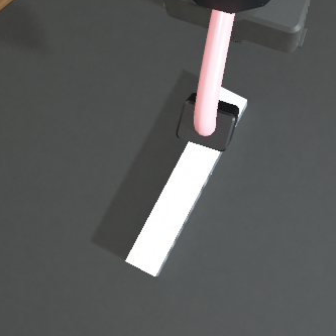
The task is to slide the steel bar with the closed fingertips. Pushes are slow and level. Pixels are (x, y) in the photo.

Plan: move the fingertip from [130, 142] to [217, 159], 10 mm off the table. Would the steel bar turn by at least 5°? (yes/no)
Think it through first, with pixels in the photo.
In the photo, it goes mostly right.
The center of mass is at [188, 180].
The push's line passes above the center of mass.
Pushing right, above the center of mass, turns it clockwise.
Answer: yes
